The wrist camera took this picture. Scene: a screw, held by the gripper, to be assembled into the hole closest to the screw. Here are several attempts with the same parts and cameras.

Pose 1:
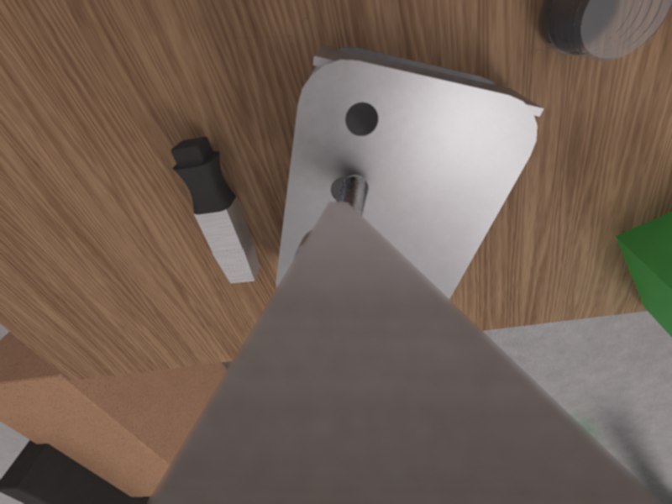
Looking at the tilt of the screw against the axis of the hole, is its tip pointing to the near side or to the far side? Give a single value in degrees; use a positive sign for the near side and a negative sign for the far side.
-1
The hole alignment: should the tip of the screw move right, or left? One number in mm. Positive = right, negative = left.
-4.7
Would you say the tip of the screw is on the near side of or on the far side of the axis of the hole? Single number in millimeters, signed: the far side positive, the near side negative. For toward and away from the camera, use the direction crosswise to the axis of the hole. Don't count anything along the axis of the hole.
-2.9
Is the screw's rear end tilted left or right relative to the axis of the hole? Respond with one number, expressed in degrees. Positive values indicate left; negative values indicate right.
7
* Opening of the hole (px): (345, 190)

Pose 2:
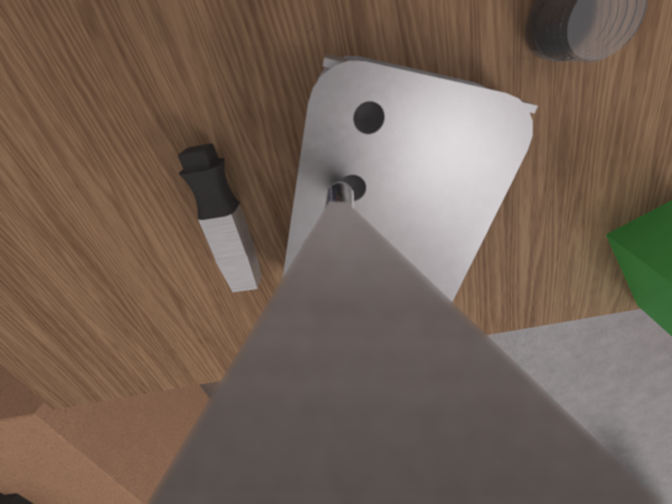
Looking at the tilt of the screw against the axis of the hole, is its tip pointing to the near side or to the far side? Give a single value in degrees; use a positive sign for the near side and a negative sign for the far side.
0
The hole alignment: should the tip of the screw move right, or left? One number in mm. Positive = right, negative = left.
5.6
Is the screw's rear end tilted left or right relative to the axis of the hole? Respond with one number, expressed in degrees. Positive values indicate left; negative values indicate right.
2
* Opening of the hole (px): (352, 188)

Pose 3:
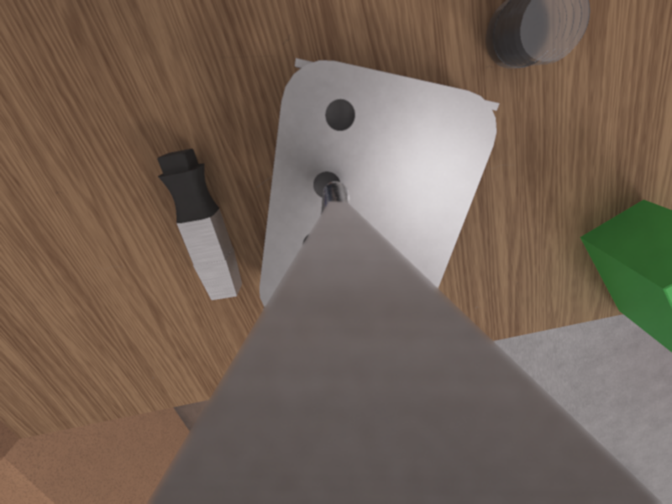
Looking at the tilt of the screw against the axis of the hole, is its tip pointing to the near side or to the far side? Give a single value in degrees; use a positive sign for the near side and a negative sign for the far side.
6
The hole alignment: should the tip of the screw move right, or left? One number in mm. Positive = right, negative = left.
-3.9
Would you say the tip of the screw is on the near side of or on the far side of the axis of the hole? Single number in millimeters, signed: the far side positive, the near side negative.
0.9
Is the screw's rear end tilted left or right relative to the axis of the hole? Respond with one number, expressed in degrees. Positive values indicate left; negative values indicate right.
0
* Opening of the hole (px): (326, 185)
